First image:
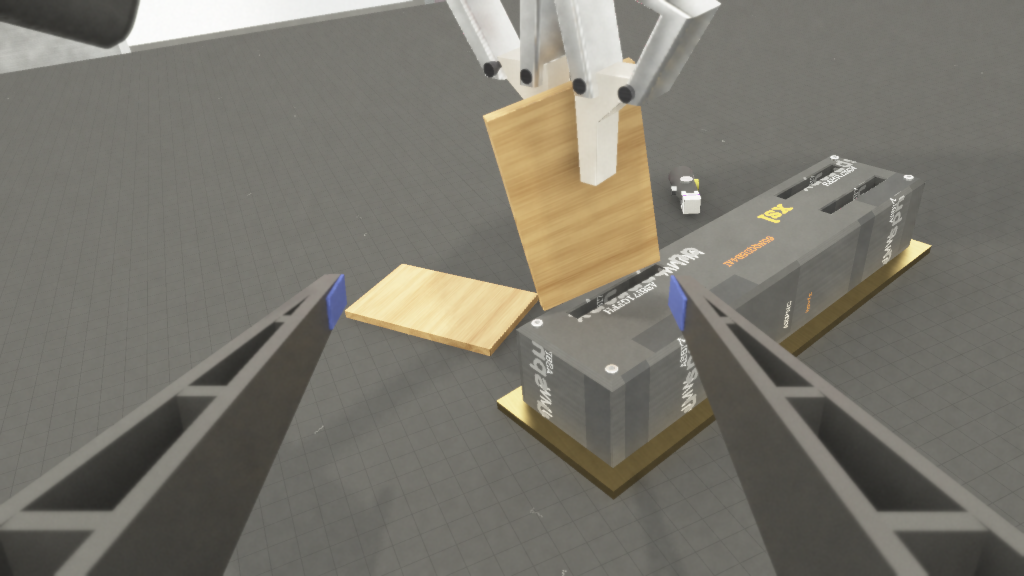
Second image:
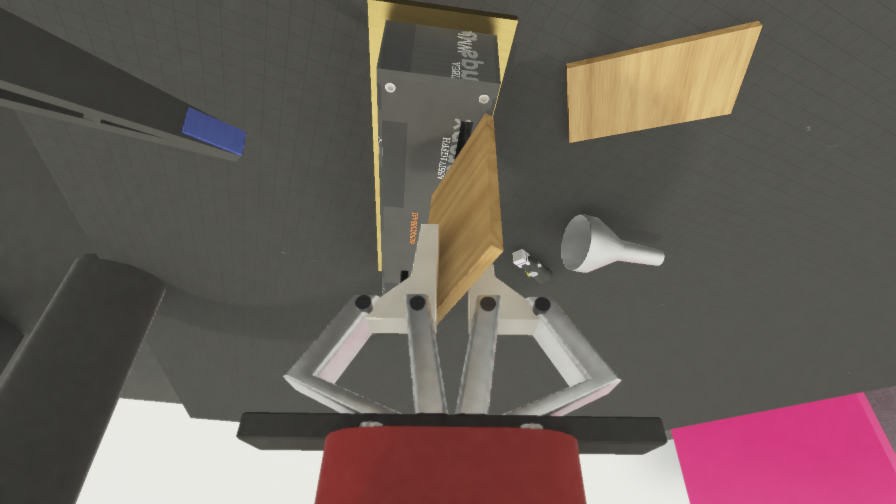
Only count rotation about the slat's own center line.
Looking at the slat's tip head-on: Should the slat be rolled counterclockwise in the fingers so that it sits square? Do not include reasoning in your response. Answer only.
No
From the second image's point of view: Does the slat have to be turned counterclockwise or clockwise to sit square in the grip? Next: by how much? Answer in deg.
Counterclockwise, 29°
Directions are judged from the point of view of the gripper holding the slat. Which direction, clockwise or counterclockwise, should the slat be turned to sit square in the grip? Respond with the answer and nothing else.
Counterclockwise
